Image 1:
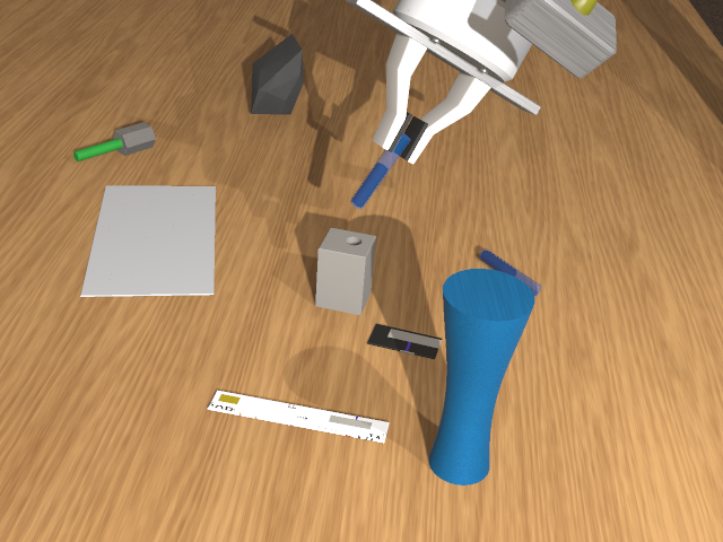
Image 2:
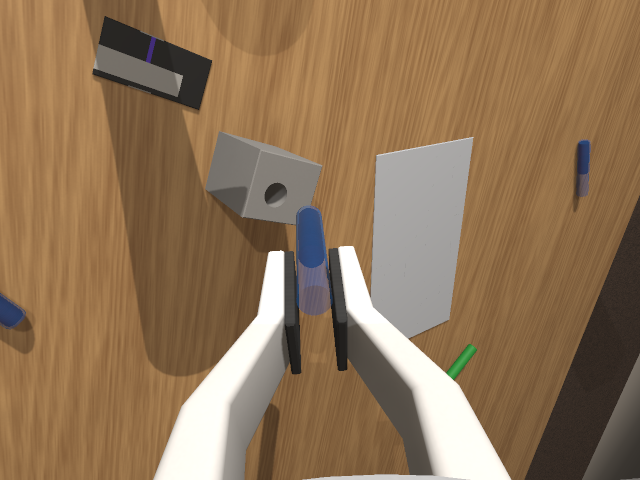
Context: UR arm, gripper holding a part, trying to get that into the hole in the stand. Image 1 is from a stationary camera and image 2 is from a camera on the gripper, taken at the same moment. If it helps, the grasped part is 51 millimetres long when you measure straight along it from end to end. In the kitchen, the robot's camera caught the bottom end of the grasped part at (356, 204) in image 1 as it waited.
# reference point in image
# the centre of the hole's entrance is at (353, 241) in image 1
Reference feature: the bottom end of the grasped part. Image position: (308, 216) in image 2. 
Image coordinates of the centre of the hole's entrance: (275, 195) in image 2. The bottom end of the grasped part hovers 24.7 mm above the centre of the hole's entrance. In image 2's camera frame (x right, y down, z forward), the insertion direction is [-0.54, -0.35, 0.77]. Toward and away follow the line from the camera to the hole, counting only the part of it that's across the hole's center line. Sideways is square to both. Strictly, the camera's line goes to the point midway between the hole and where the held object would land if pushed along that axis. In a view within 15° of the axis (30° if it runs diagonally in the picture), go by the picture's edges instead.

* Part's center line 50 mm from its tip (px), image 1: (403, 136)
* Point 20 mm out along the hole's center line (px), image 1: (355, 212)
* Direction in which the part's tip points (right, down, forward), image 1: [-0.54, 0.75, 0.37]
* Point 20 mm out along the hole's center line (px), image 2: (301, 210)
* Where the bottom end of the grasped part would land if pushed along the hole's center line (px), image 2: (276, 196)
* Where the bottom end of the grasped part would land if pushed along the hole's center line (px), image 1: (353, 240)
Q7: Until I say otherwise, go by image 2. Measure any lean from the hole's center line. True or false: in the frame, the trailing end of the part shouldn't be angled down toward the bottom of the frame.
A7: True
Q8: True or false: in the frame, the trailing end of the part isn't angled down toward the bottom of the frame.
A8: False
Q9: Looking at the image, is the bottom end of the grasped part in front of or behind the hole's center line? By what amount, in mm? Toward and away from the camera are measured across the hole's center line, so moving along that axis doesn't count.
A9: 0 mm
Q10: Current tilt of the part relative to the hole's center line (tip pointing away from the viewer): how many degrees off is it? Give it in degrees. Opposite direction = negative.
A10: +23
